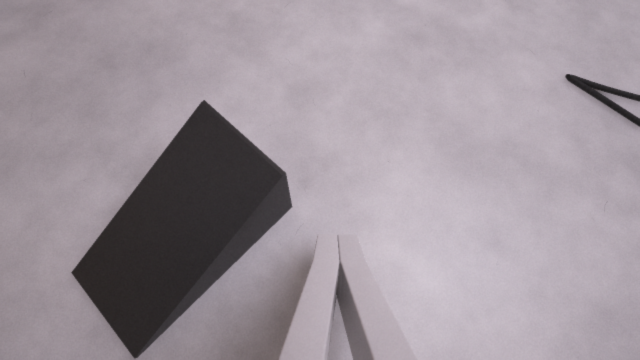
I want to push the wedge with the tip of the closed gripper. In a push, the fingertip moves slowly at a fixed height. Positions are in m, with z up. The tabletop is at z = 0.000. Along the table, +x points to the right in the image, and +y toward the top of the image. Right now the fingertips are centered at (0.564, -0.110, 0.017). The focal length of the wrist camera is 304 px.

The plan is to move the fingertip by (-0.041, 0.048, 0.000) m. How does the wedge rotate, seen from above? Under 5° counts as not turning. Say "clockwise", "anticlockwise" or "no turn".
anticlockwise

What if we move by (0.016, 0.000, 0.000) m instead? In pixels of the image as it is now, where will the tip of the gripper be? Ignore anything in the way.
(366, 253)

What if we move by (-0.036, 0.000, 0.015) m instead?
(260, 247)

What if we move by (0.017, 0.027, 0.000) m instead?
(366, 204)

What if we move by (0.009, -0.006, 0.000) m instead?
(353, 264)
